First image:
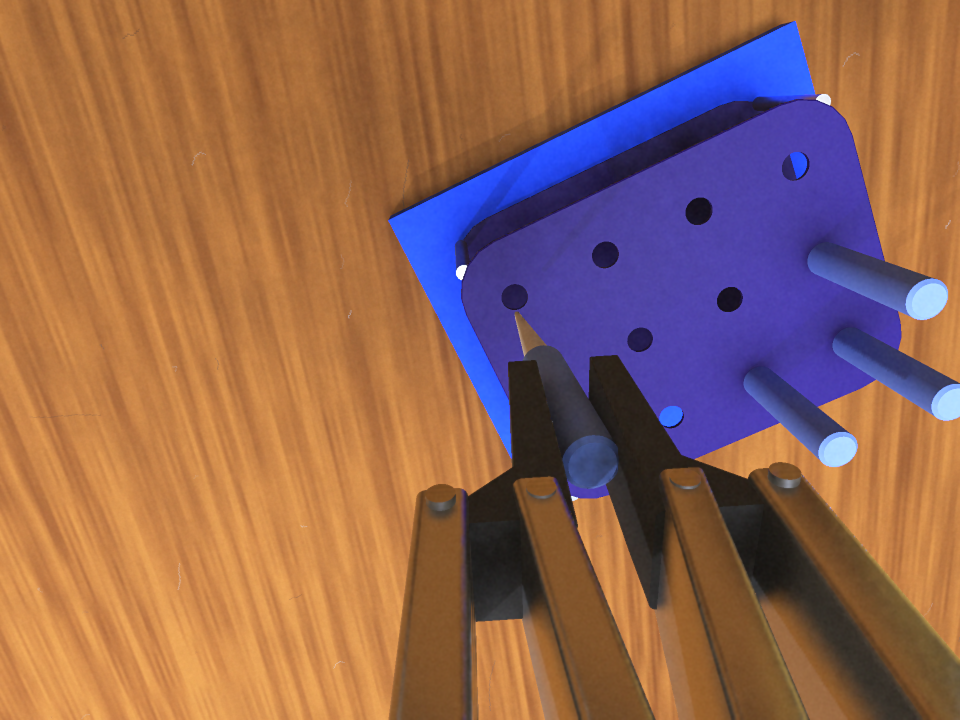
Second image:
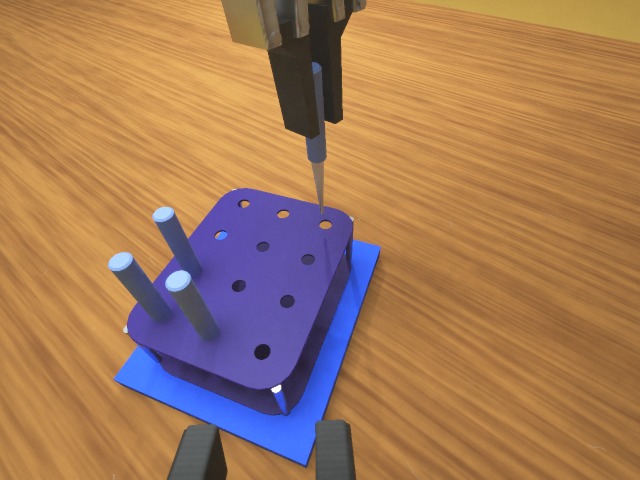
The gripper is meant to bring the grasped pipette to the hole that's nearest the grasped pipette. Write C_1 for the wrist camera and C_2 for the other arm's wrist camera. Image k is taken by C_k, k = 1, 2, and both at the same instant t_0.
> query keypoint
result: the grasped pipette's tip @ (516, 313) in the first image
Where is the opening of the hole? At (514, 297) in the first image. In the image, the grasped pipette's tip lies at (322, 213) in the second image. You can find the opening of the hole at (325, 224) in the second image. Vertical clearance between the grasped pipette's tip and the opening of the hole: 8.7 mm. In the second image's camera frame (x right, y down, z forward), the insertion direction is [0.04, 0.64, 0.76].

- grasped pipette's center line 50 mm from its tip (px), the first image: (544, 368)
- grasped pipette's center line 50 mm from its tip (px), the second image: (317, 154)
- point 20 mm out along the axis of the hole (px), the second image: (324, 203)
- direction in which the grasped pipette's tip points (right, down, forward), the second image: [0.06, 0.62, 0.79]
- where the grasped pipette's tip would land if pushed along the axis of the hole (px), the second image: (322, 221)
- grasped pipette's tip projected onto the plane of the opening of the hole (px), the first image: (514, 306)

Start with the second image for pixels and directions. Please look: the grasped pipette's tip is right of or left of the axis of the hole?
left

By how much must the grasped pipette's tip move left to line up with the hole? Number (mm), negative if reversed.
-2.0

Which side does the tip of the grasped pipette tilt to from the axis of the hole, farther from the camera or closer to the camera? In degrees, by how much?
farther, 2°

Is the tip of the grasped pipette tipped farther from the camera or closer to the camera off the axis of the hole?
farther

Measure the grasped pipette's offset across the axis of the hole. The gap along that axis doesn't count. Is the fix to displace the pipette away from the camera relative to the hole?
No

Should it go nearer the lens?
Yes

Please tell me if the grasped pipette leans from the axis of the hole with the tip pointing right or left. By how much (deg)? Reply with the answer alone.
right, 1°

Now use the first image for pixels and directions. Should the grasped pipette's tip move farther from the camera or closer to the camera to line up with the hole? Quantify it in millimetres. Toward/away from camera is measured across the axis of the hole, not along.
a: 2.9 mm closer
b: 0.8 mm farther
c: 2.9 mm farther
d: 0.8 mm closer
a

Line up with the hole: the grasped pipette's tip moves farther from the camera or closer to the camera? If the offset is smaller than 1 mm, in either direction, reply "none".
closer
